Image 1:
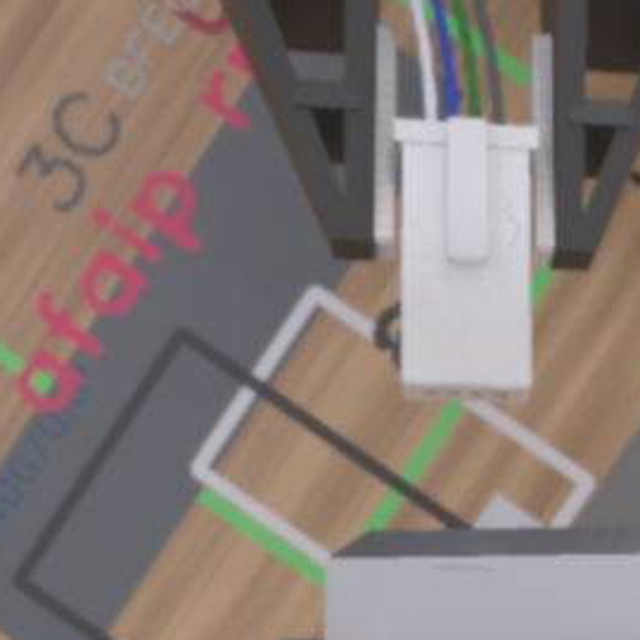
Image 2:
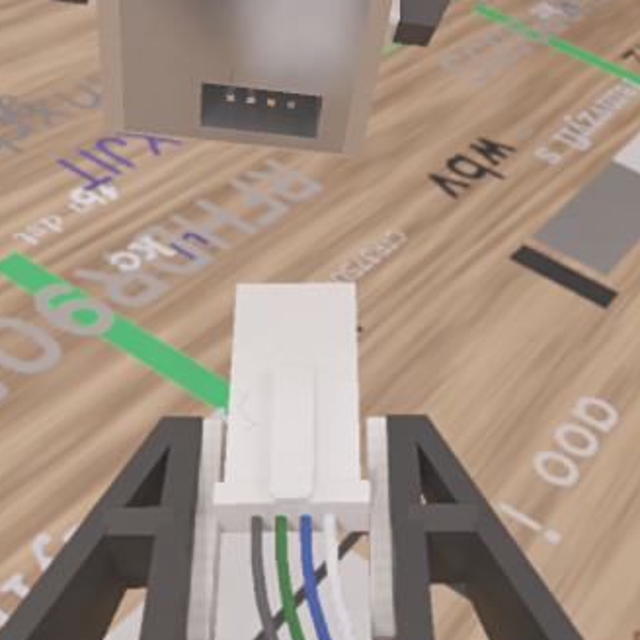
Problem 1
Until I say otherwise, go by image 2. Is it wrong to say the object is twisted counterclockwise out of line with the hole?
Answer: No
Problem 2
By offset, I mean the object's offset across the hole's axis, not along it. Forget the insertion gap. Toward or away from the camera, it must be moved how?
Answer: Toward the camera
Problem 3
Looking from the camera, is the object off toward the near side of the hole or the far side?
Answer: Far side
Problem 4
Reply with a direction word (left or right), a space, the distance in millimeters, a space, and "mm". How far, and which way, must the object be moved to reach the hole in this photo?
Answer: left 4 mm
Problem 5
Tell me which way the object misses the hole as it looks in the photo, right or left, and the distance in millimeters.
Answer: Right, 4 millimeters
